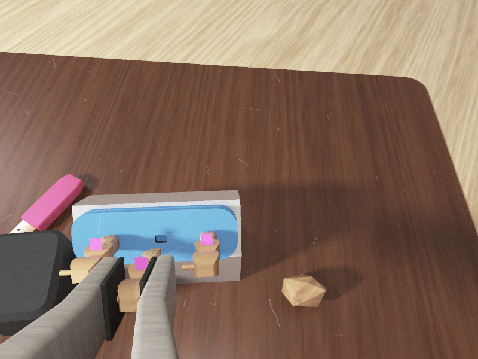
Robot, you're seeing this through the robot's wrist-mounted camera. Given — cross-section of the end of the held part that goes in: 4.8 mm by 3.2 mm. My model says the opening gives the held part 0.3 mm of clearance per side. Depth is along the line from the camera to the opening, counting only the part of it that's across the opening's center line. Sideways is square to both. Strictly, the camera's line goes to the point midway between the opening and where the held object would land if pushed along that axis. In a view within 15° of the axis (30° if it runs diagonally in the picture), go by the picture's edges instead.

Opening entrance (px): [161, 238]
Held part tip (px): [156, 250]
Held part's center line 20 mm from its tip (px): [145, 271]
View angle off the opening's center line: 21.9°
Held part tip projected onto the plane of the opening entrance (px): [160, 241]
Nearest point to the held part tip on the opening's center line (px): [156, 247]
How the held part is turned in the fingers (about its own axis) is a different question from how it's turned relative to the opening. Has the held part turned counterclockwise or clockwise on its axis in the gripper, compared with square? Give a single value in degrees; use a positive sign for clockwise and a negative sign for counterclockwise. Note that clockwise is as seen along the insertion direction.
0.0
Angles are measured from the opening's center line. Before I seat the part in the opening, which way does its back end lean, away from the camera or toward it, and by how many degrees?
Away from the camera, by 2.3 degrees.
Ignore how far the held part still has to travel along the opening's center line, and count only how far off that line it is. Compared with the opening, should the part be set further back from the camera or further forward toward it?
Further forward
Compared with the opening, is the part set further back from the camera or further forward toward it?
Further back
